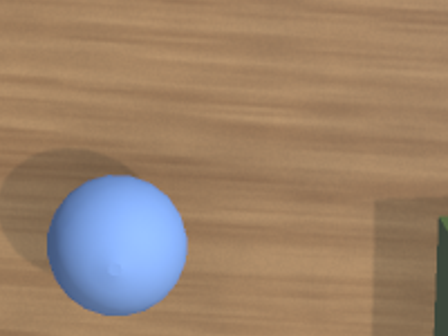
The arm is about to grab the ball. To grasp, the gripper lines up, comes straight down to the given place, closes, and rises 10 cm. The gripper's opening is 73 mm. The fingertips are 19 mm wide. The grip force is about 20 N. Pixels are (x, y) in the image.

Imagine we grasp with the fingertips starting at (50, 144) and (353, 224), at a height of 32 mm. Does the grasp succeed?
No
